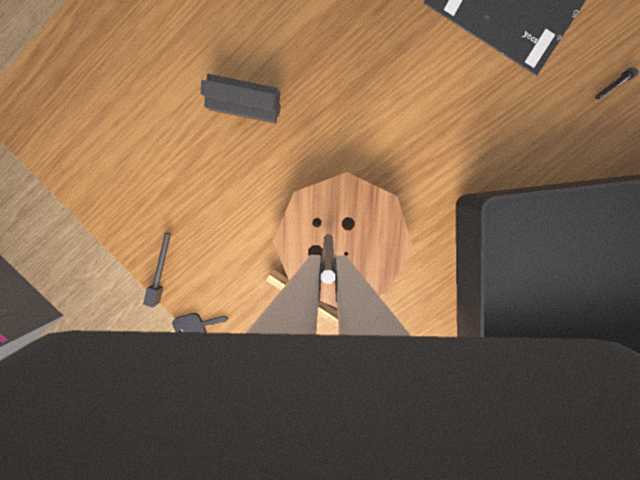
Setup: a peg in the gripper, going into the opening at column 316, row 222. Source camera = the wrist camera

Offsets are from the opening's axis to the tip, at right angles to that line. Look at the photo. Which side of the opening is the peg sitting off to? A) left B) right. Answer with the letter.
B

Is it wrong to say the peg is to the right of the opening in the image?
No

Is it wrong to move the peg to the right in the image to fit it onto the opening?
Yes

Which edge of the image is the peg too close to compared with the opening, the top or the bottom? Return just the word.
bottom

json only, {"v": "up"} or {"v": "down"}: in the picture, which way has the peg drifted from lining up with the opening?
{"v": "down"}

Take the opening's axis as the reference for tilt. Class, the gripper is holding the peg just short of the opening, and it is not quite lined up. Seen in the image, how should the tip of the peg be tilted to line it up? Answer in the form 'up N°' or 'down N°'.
down 5°
